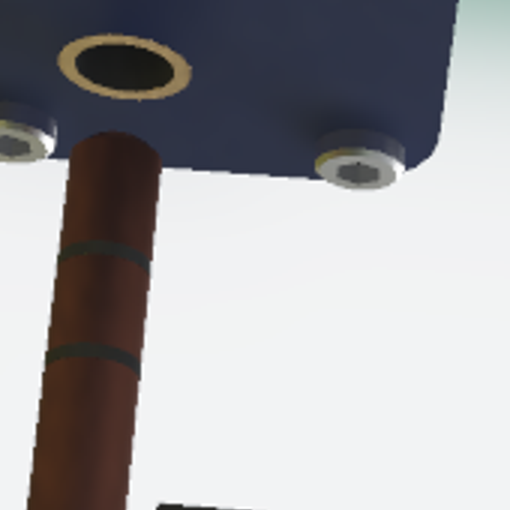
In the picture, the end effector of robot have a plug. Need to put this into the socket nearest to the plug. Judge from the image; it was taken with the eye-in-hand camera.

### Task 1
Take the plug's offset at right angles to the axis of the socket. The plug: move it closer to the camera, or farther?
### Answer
Closer
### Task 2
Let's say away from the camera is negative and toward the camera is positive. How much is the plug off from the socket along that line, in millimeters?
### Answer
-5.4 mm
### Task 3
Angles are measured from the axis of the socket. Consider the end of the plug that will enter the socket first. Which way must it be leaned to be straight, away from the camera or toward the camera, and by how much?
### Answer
Toward the camera, 4°
